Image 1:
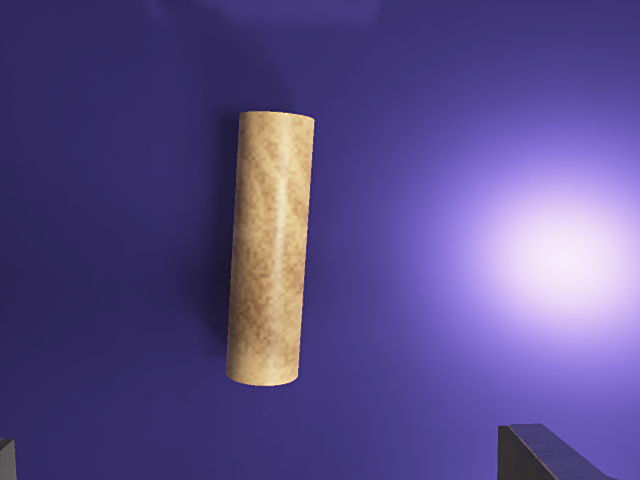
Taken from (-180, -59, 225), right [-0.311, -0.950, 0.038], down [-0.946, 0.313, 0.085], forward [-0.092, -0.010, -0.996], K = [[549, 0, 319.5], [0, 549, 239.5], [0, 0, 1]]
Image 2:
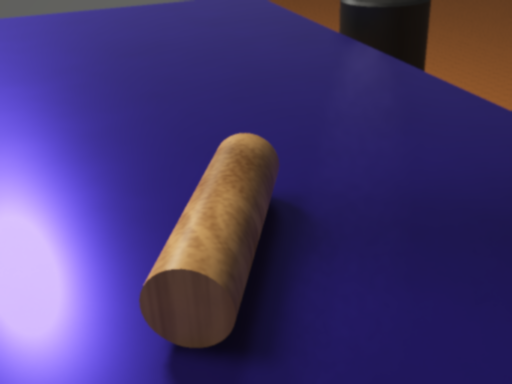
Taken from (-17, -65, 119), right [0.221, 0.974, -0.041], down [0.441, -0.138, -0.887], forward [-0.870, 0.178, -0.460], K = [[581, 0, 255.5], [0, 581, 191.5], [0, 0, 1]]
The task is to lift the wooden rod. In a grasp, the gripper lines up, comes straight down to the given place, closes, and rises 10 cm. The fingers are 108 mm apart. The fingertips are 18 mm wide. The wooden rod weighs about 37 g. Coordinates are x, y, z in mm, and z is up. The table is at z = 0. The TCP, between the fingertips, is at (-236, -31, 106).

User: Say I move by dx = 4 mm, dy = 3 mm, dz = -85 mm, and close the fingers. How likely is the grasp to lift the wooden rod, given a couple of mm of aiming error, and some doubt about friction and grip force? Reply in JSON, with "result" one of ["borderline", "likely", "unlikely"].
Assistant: {"result": "borderline"}

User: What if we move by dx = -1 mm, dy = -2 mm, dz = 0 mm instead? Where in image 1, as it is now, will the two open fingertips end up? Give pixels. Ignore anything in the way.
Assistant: (27, 477) and (505, 463)

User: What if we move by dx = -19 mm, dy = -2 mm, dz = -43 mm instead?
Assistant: (117, 457) and (468, 447)

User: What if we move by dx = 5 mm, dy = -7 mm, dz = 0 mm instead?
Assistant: (40, 447) and (520, 434)

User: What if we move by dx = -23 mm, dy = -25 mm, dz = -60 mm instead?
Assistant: (203, 423) and (520, 415)
